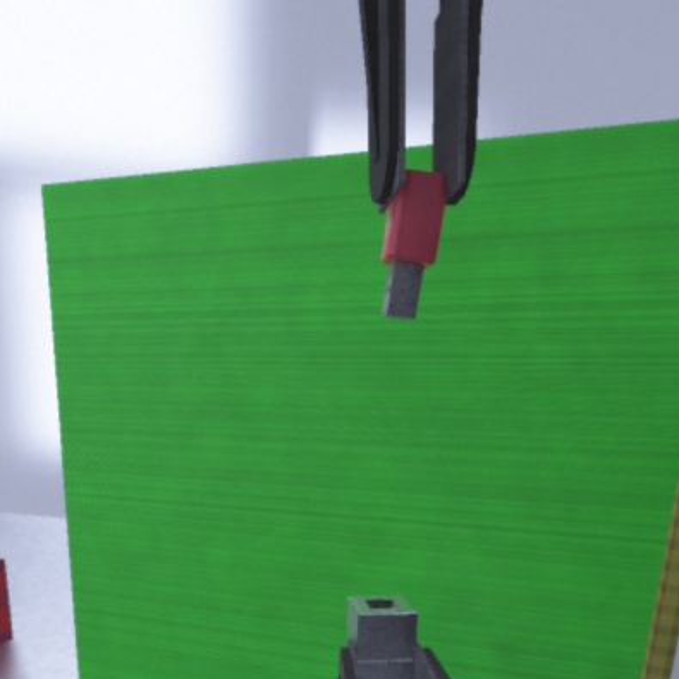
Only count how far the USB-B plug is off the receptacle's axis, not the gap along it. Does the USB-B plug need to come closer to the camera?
Yes.
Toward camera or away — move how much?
3.1 mm toward the camera.
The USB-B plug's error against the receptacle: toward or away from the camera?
Away
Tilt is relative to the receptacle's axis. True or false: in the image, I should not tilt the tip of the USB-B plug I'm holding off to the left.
True
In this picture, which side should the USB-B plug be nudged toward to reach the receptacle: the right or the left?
It should be nudged toward the left.
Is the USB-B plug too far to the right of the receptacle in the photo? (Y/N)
Y
